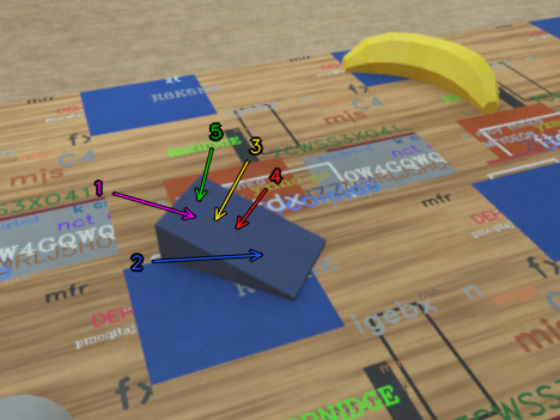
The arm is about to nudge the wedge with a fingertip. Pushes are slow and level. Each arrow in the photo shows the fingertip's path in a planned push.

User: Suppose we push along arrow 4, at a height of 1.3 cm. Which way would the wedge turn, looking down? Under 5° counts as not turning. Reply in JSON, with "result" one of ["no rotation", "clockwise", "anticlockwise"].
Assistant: {"result": "clockwise"}
